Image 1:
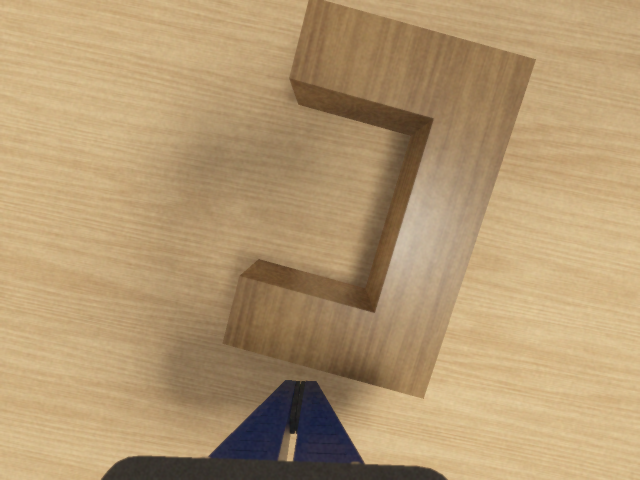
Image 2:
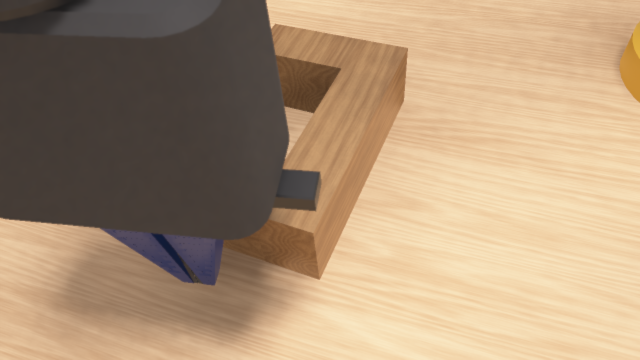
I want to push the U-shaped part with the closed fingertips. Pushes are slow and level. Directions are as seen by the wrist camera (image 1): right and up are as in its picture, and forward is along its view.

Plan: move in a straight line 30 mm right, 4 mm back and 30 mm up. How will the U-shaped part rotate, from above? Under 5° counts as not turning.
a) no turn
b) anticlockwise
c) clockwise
b

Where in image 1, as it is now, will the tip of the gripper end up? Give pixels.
[378, 313]
